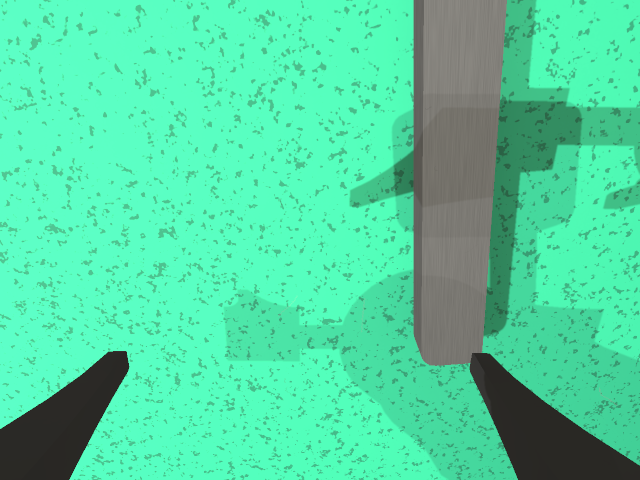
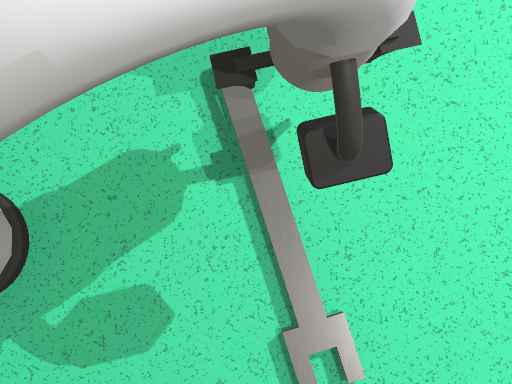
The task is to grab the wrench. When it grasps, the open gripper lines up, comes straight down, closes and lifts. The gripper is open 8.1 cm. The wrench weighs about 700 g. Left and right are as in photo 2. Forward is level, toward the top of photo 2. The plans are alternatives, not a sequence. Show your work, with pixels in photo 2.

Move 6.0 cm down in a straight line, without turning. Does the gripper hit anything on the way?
Path of the gripper's tip: [308, 72] to [303, 91]
Height above the table: 6.0 cm to 0.0 cm
After 4.8 cm, a finger hits the wrench at [254, 101].
Answer: Yes

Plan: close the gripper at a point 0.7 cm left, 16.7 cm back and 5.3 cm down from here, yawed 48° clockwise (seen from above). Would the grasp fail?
Open fingertips: [252, 273] and [338, 334]
Their height above the table: 0.7 cm
Way in: a finger hits the wrench at [341, 332].
Answer: Yes.

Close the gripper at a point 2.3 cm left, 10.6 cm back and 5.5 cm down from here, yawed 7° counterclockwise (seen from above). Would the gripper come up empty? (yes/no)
Open fingertips: [226, 241] and [324, 206]
Their height above the table: 0.5 cm
Way in: clear.
The fingers overlap it by 0.8 cm from their tips.
Width at the pads: 2.2 cm
Once gripped, the pads press on it head-on.
Weight: about 700 g
Center of mass: [284, 234], 1.0 cm horizontally from the middle of where it's gripped
The pads can hold that.
Answer: no

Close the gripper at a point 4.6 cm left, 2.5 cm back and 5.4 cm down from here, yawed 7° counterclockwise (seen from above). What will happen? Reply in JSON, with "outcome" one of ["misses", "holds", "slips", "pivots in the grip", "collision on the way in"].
Open fingertips: [196, 138] and [293, 103]
Their height above the table: 0.6 cm
Way in: clear.
The fingers overlap it by 0.7 cm from their tips.
Width at the pads: 2.1 cm
Once gripped, the pads press on it head-on.
Weight: about 700 g
Center of mass: [284, 234], 9.5 cm horizontally from the middle of where it's gripped
That's more twist than the pads can resist.
Answer: {"outcome": "pivots in the grip"}

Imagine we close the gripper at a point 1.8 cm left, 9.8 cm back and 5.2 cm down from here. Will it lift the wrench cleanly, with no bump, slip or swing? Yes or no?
Open fingertips: [230, 225] and [332, 202]
Their height above the table: 0.8 cm
Way in: clear.
The fingers overlap it by 0.5 cm from their tips.
Width at the pads: 2.2 cm
Once gripped, the pads press on it about 5° from head-on.
Weight: about 700 g
Center of mass: [284, 234], 1.6 cm horizontally from the middle of where it's gripped
The pads can hold that.
Answer: Yes

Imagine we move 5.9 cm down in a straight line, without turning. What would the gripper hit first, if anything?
Path of the gripper's tip: [308, 72] to [303, 90]
Height above the table: 6.0 cm to 0.1 cm
After 4.7 cm, a finger hits the wrench at [254, 101].
Answer: The wrench

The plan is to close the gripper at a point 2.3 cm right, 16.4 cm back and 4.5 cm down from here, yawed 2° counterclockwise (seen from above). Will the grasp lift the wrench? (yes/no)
Open fingertips: [284, 314] and [387, 286]
Their height above the table: 1.5 cm
Way in: clear.
Between the pads: nothing. They close 0.2 cm short of it.
Answer: no

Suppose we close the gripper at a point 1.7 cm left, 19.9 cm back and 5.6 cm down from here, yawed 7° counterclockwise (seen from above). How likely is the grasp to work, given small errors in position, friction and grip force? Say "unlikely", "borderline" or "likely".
Open fingertips: [232, 363] and [331, 326]
Their height above the table: 0.4 cm
Way in: a finger hits the wrench at [331, 324].
Answer: unlikely
